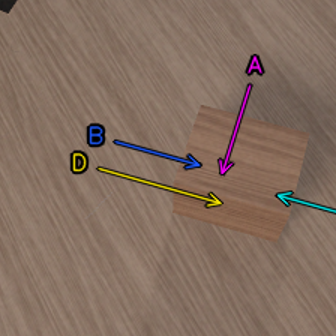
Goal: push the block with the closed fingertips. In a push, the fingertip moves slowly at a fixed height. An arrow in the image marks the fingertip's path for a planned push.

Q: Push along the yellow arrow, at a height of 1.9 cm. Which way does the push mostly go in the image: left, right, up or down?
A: right

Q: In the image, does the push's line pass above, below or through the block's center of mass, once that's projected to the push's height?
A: Below it

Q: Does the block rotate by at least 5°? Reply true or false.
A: true
